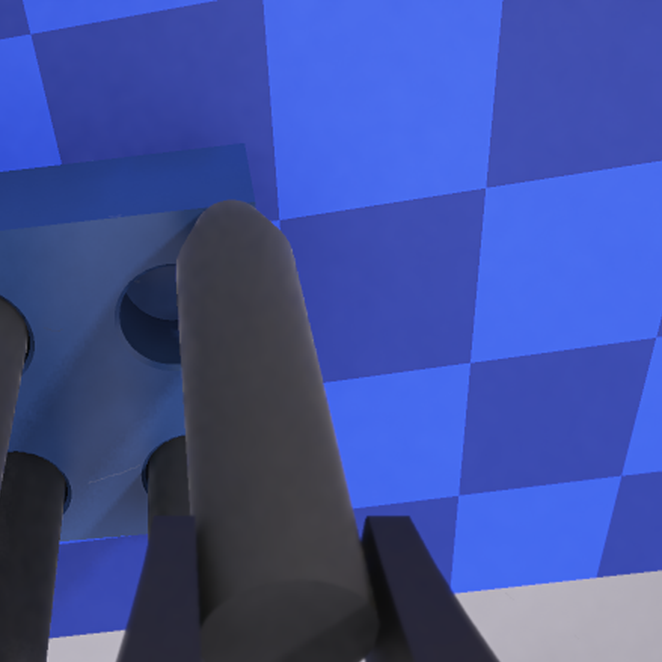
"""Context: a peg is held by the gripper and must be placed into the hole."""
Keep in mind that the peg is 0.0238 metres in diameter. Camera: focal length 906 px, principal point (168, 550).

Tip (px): (229, 234)
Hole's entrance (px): (174, 319)
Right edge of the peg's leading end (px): (265, 230)
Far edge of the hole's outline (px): (179, 366)
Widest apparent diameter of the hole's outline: 110 px
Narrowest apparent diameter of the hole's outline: 98 px
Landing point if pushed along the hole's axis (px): (229, 230)
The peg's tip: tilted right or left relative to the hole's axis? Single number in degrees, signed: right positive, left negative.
-1
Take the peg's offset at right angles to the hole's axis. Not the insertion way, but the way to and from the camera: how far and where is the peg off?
20.0 mm too close to the camera
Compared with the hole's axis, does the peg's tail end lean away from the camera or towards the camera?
Away
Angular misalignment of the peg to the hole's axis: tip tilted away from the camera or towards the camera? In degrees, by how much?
3° towards
